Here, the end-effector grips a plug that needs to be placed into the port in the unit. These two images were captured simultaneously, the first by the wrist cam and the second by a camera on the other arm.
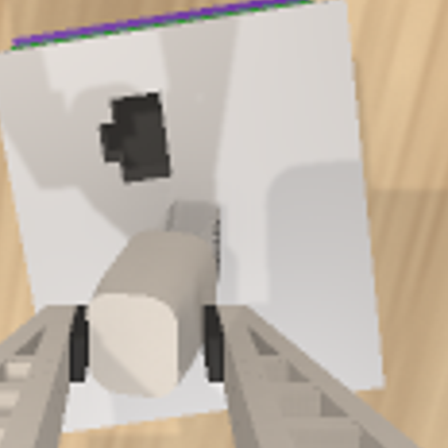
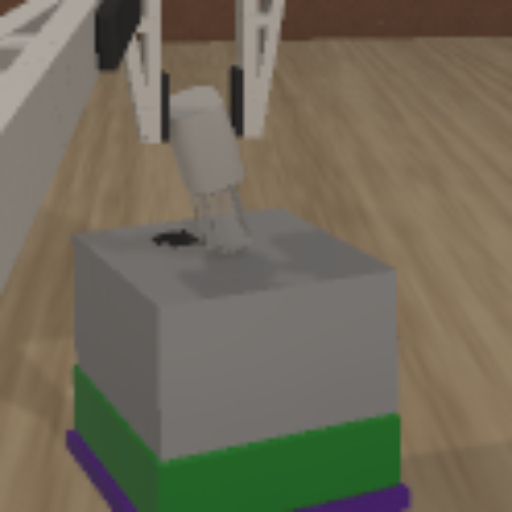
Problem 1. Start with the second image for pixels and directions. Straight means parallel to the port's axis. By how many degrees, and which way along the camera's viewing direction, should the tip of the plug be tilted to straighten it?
15° toward the camera

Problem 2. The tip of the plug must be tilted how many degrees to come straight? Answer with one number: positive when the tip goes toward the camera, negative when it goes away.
+15°

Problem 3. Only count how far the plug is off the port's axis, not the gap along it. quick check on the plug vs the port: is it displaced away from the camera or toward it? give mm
toward the camera, 12.0 mm

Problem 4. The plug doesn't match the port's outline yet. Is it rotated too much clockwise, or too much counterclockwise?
It's rotated too much clockwise.

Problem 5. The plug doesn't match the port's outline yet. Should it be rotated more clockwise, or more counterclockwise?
It should be rotated more counterclockwise.

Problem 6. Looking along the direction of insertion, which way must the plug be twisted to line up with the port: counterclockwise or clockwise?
counterclockwise

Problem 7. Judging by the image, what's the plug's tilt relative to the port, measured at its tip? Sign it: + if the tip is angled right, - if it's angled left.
13°

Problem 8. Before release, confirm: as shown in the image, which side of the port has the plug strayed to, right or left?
Right

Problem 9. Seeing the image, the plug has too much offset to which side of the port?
The right

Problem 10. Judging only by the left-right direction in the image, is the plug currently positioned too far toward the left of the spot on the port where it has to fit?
No
